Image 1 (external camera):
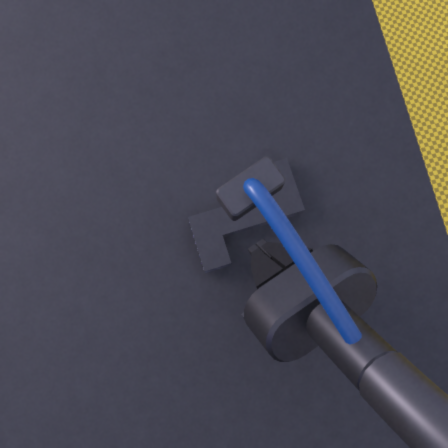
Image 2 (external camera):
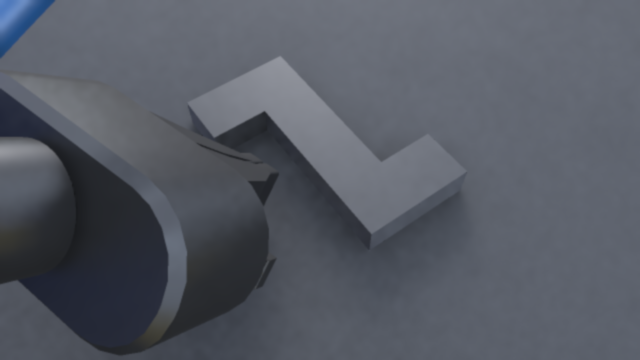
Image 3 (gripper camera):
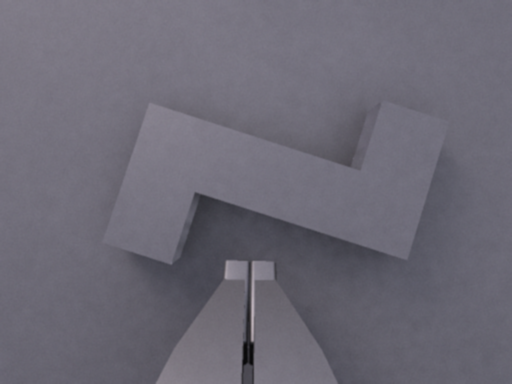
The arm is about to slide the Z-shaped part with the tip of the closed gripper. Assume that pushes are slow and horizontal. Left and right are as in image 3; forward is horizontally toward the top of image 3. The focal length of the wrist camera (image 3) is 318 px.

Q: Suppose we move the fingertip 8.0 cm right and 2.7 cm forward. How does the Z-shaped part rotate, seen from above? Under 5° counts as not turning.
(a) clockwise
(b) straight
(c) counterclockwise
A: c

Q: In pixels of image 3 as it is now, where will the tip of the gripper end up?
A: [444, 208]

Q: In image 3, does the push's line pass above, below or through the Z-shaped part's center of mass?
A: Below it
